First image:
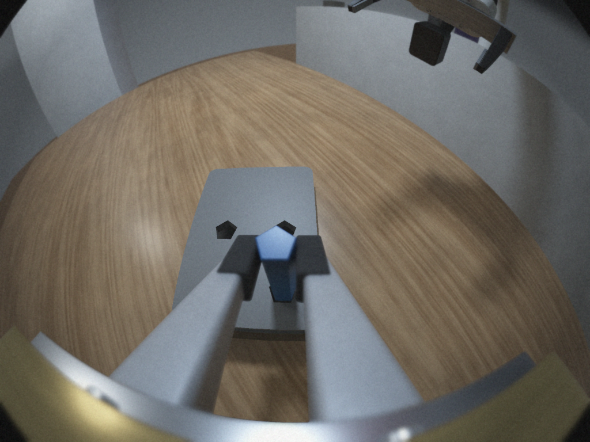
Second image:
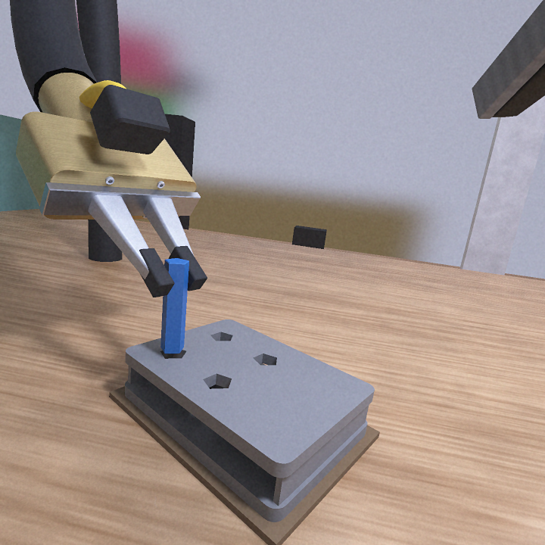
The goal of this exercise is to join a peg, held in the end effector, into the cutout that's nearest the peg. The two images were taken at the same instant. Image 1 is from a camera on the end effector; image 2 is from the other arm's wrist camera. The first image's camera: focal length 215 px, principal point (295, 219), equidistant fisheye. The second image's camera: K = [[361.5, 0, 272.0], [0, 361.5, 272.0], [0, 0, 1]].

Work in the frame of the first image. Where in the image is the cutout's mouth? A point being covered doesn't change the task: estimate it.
(282, 291)
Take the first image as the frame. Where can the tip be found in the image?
(283, 290)
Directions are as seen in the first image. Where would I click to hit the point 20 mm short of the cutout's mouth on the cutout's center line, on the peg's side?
(280, 280)
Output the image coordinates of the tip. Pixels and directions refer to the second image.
(172, 349)
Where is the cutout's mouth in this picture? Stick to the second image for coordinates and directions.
(173, 353)
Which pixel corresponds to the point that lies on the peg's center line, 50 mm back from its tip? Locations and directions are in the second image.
(176, 270)
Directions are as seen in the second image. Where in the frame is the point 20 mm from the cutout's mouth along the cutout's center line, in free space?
(175, 322)
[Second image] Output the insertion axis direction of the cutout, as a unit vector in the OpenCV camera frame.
[-0.12, 0.96, 0.24]
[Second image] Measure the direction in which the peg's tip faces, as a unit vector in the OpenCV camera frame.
[-0.12, 0.96, 0.24]
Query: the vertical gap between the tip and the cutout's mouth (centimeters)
0.25 cm
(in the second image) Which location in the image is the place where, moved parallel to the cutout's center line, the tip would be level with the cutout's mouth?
(172, 353)
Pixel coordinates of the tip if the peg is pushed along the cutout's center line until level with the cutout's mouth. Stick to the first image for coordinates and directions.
(283, 291)
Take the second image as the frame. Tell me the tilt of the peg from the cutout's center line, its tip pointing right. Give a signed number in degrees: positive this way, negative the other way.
0
